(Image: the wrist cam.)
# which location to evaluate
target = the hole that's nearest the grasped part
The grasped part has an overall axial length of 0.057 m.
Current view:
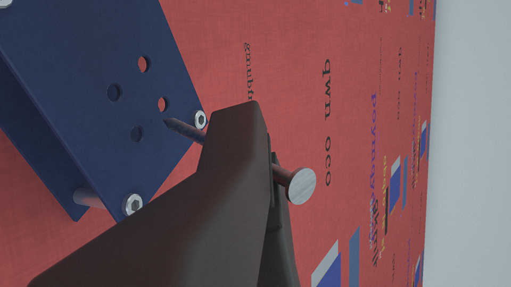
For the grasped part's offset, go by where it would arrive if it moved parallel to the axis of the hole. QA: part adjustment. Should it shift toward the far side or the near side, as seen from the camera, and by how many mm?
Far side, 2 mm
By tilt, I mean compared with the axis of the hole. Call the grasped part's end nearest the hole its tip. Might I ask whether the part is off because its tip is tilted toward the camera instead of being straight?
No
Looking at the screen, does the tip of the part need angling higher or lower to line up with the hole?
Lower
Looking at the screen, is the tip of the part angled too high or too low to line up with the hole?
Too high
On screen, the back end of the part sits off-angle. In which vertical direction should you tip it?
Up
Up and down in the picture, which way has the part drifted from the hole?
Down
